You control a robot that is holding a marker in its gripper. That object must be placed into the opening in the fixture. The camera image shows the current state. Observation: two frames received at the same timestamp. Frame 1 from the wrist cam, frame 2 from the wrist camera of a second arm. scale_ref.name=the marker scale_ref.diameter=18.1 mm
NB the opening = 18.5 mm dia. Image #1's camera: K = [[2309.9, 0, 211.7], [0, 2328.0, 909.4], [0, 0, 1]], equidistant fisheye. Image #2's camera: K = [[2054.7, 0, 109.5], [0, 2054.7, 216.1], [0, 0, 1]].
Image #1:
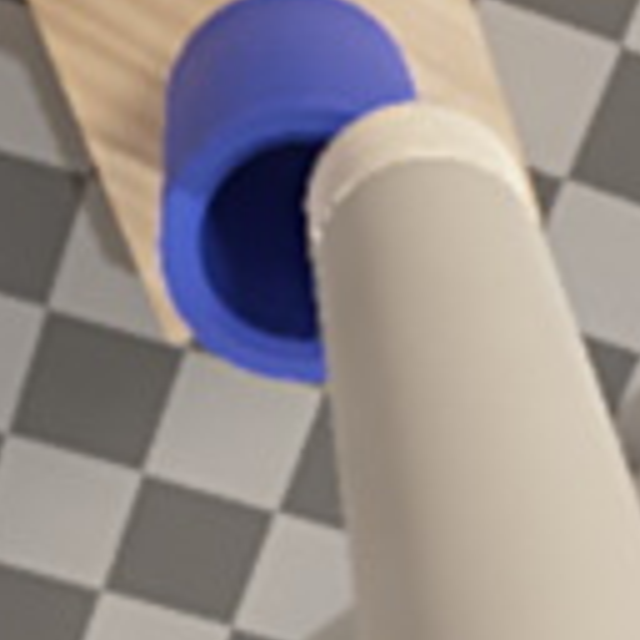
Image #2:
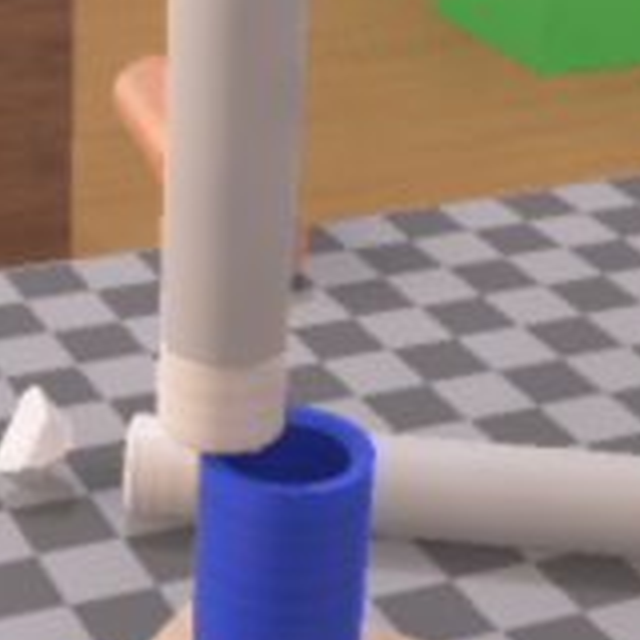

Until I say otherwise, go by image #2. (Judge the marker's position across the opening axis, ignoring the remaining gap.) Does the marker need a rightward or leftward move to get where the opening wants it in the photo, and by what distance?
Rightward, 9.6 mm
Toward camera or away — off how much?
3.0 mm away from the camera.
